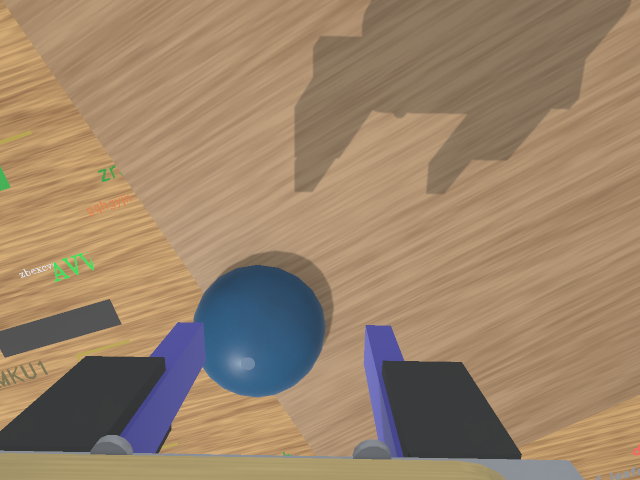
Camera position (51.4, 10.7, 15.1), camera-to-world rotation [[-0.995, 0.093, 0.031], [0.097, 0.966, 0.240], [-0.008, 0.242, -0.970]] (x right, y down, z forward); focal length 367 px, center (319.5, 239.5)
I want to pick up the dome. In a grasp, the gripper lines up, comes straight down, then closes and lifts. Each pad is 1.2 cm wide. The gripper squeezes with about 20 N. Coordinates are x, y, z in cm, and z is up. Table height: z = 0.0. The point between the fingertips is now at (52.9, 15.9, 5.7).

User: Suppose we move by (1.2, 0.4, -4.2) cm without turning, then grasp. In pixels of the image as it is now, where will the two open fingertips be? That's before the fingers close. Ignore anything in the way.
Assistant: (211, 298) and (324, 299)

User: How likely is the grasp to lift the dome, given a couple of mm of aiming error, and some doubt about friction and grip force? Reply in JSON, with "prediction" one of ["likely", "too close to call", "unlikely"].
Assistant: {"prediction": "unlikely"}
